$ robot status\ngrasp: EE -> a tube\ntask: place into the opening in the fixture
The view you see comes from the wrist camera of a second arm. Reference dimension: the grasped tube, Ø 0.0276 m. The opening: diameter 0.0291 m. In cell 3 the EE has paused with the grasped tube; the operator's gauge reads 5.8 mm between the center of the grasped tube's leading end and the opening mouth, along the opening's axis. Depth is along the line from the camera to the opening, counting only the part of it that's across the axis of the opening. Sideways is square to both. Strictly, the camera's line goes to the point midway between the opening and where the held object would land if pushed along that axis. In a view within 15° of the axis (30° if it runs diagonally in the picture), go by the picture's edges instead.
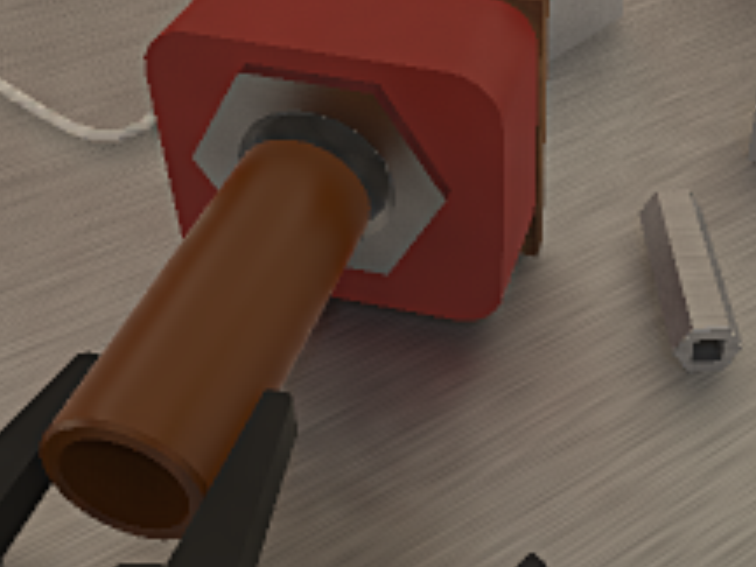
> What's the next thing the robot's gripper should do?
It's lined up and straight, so slide it straight in.
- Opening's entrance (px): (316, 178)
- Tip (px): (302, 196)
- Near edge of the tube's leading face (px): (329, 153)
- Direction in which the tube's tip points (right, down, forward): [0.21, -0.57, 0.80]
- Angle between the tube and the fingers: 0.5°
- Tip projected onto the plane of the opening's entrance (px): (314, 177)
